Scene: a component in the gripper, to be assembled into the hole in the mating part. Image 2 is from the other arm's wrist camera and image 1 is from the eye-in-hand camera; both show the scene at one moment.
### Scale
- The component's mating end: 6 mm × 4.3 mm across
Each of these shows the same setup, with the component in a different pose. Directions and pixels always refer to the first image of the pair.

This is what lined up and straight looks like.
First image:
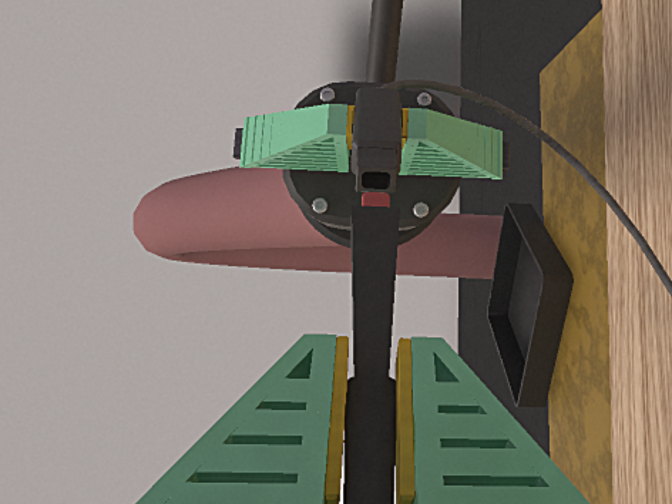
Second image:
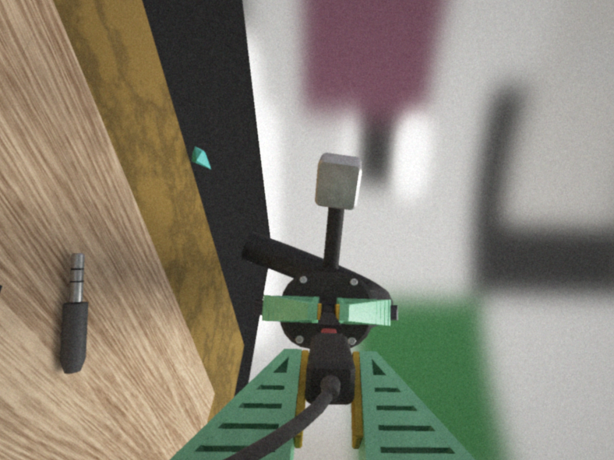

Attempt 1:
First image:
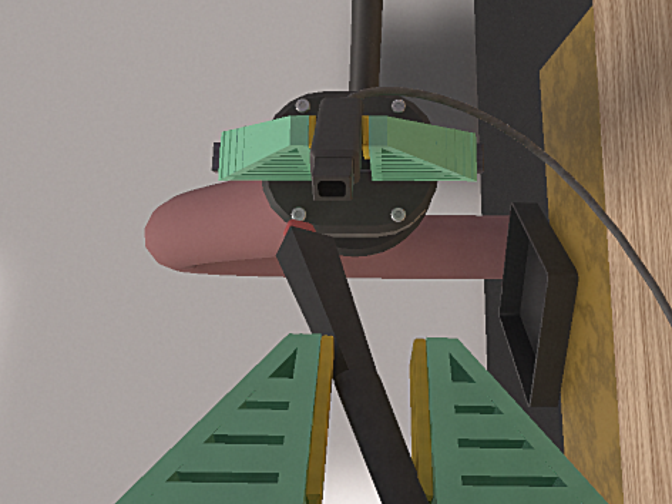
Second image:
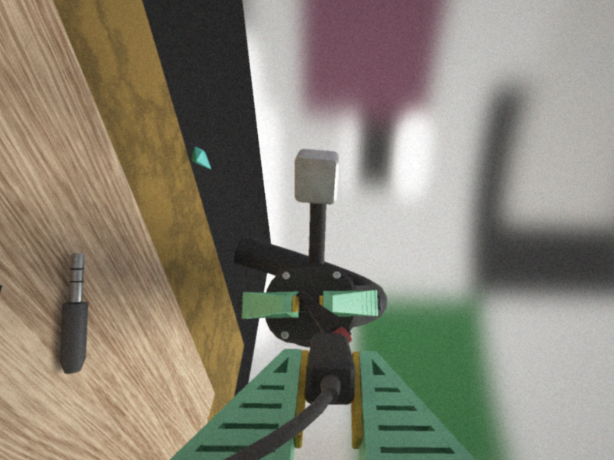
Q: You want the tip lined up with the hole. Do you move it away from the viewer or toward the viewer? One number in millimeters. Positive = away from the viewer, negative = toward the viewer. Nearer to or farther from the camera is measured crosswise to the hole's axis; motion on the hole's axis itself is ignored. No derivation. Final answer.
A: -3.1
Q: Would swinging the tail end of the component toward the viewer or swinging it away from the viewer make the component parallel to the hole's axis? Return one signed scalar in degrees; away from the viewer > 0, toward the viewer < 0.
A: 12
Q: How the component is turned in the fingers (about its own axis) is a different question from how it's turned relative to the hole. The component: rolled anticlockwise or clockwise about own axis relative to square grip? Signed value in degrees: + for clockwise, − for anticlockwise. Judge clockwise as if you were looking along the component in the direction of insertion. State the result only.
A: 25
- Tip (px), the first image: x=298, y=229
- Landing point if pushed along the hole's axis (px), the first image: x=305, y=195
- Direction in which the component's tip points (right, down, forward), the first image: [-0.36, -0.37, 0.86]
